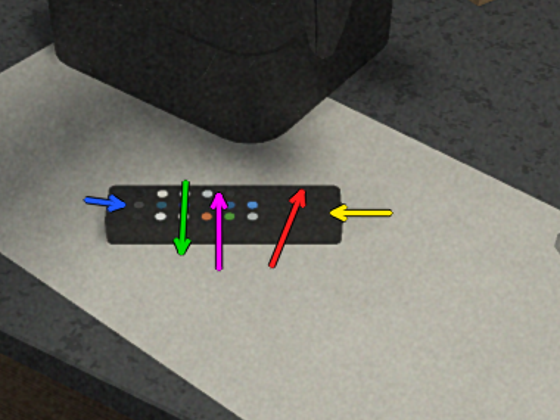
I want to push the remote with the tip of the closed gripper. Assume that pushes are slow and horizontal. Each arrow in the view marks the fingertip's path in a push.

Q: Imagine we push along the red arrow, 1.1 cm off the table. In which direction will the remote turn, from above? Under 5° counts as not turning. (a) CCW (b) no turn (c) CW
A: a
